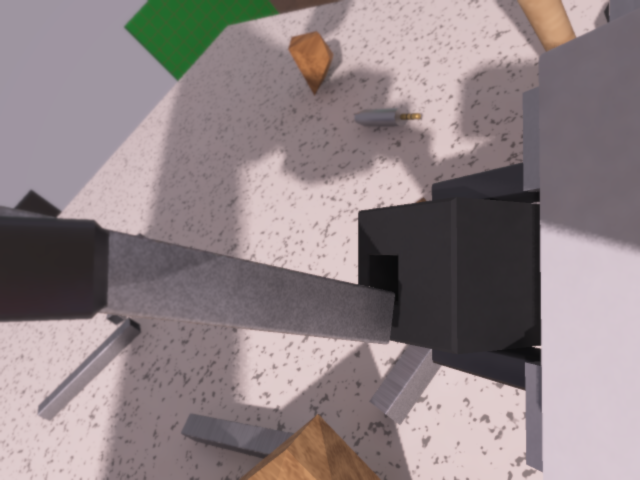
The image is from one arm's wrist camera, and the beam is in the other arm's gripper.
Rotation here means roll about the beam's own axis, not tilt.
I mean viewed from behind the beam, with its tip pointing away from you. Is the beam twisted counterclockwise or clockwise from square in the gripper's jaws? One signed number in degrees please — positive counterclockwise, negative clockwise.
4
